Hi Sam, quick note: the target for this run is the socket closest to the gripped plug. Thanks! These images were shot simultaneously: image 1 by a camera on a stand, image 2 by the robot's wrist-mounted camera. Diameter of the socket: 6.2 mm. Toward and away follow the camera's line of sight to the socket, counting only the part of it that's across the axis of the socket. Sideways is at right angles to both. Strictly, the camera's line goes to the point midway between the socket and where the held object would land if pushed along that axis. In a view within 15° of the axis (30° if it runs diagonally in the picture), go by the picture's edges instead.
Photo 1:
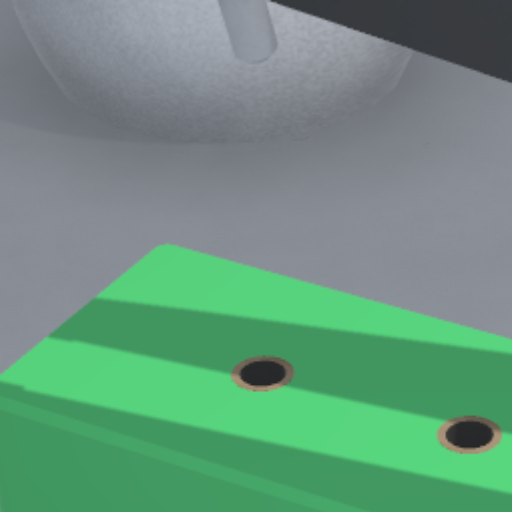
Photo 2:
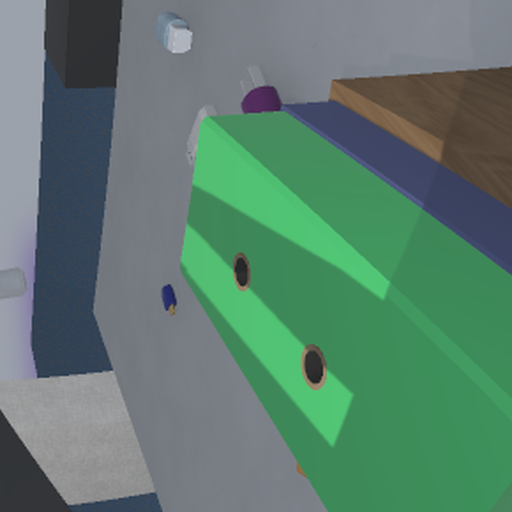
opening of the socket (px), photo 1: (262, 373)
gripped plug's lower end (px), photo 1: (257, 53)
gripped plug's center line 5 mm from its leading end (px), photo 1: (247, 19)
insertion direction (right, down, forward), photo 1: [-0.03, 0.80, 0.60]
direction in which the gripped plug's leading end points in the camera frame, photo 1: [0.14, 0.68, 0.72]
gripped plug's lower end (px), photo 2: (25, 280)
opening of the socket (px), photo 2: (241, 272)
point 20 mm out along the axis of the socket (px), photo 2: (150, 284)
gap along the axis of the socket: 44.9 mm
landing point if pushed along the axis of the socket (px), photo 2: (245, 257)
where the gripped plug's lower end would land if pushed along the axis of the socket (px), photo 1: (278, 360)
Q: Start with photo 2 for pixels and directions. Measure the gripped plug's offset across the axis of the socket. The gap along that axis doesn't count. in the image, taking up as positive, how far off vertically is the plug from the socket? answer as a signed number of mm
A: +2.9 mm
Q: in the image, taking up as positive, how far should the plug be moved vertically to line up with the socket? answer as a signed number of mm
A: -2.9 mm
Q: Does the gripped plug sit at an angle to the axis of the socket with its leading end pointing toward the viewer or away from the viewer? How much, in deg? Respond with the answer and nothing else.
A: 11° toward
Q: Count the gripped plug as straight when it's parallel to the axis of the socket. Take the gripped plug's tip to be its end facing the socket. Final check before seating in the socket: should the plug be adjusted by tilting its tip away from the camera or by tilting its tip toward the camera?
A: It should be adjusted by tilting its tip 11° away from the camera.
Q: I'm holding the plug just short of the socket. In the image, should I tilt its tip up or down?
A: Down
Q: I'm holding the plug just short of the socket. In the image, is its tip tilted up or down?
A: Up
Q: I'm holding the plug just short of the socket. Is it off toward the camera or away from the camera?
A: It's off toward the camera.
